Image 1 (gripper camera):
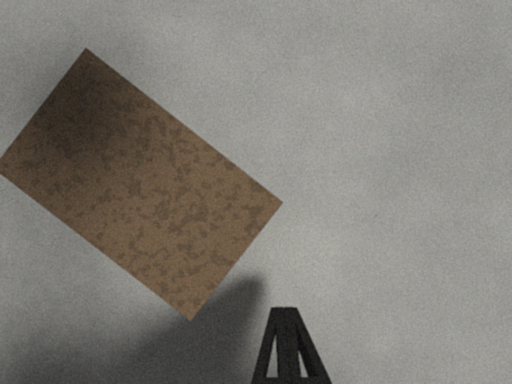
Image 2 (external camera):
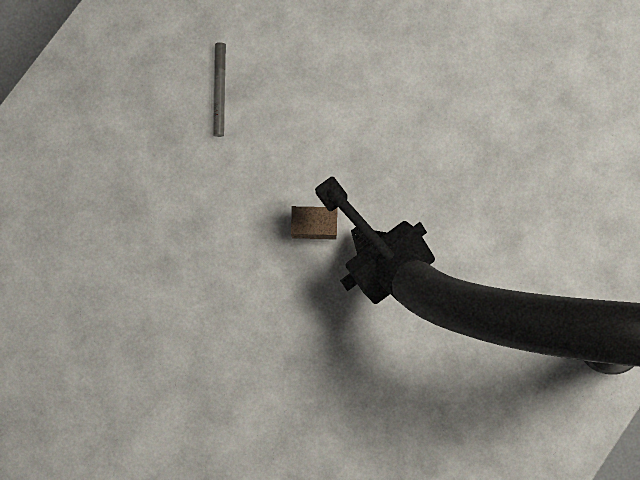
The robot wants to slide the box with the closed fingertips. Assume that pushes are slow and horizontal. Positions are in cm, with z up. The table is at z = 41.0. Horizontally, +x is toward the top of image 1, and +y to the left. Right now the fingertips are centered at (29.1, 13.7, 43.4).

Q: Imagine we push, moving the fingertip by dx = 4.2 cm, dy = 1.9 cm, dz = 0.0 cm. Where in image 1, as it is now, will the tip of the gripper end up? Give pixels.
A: (225, 186)

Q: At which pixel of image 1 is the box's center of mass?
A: (162, 185)

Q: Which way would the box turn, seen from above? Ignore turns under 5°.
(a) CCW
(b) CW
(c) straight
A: a
